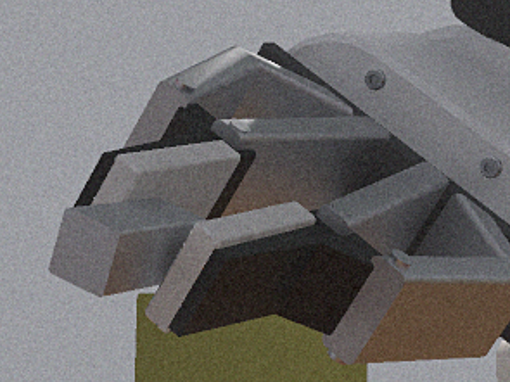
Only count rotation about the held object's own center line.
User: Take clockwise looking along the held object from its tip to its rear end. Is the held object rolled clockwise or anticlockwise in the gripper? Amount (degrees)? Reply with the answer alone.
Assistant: 16 degrees anticlockwise
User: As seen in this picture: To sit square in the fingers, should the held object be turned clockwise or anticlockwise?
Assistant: clockwise
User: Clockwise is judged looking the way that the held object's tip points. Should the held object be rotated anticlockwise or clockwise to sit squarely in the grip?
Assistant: anticlockwise
